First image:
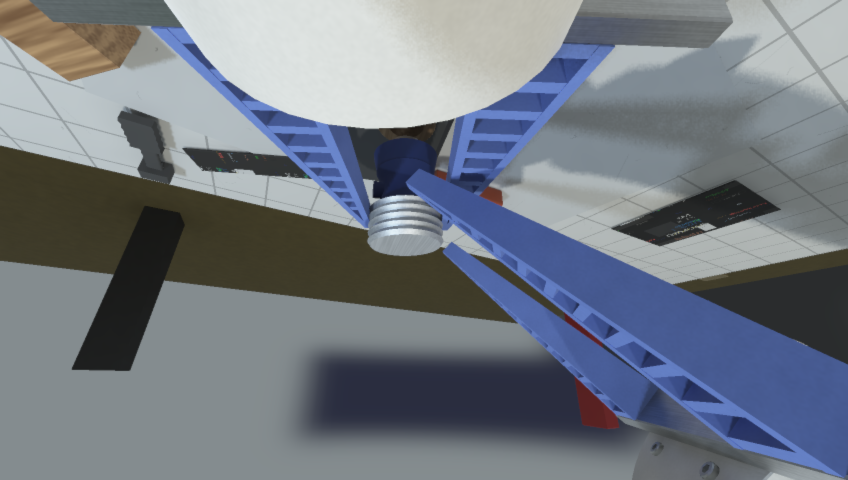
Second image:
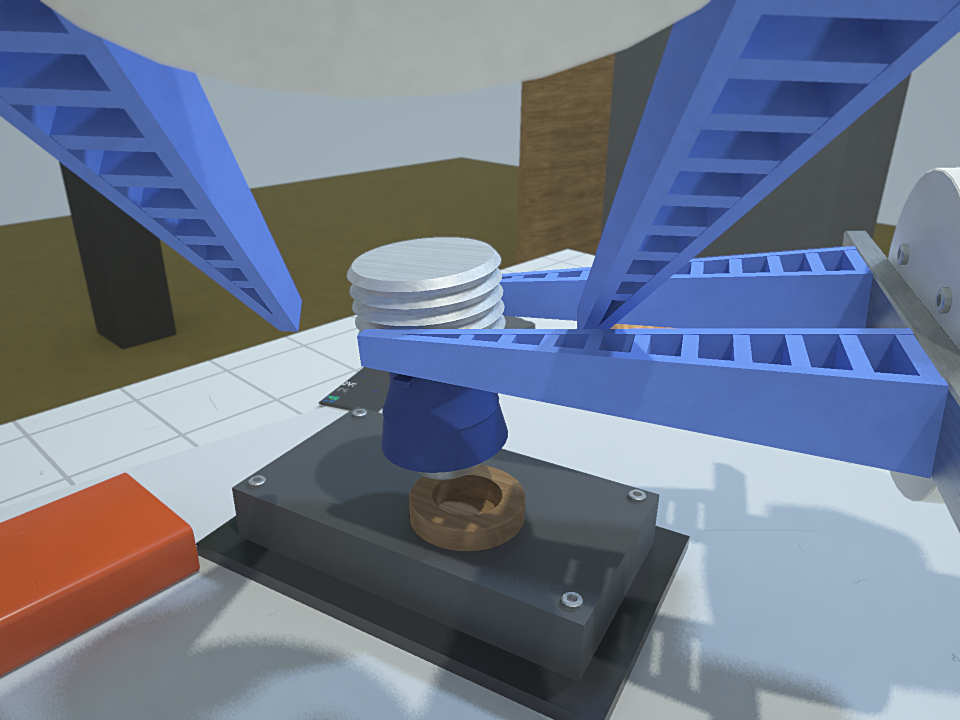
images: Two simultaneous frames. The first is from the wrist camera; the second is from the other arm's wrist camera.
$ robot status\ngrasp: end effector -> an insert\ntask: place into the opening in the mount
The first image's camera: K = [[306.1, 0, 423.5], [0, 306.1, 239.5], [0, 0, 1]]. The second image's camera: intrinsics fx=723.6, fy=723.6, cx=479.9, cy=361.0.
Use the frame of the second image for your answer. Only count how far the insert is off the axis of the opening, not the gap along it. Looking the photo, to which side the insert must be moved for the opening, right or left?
Right

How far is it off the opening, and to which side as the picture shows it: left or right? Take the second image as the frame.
5.6 mm to the left

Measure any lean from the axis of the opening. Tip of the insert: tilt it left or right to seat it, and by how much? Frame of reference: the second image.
Left by 5.2°

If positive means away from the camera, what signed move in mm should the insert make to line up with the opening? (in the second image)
-2.0 mm

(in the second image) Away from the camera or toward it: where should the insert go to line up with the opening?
Toward it

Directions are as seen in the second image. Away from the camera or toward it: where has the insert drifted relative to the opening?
Away from it
